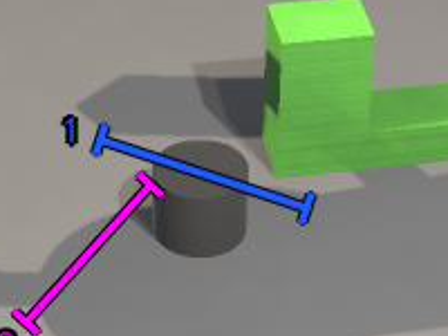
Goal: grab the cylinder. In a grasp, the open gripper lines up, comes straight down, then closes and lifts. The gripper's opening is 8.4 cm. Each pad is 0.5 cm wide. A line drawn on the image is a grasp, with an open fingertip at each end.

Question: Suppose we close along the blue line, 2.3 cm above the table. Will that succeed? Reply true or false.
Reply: true
